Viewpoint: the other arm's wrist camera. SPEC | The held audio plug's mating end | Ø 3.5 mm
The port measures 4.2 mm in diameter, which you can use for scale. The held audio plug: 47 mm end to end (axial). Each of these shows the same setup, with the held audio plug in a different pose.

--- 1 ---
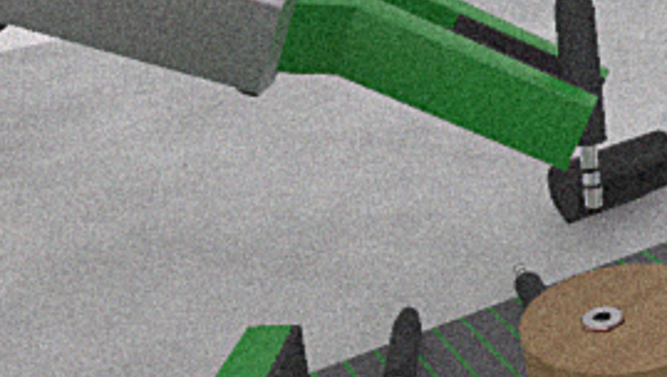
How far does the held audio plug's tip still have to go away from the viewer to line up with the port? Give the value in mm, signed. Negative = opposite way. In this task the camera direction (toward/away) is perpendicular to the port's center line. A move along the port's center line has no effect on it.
0.3
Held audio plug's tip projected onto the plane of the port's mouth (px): [608, 316]

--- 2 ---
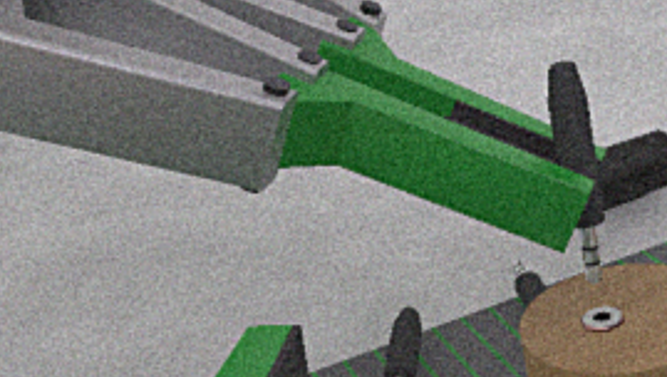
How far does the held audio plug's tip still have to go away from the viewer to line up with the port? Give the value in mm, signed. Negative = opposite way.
2.9
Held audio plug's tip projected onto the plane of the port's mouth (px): [600, 324]
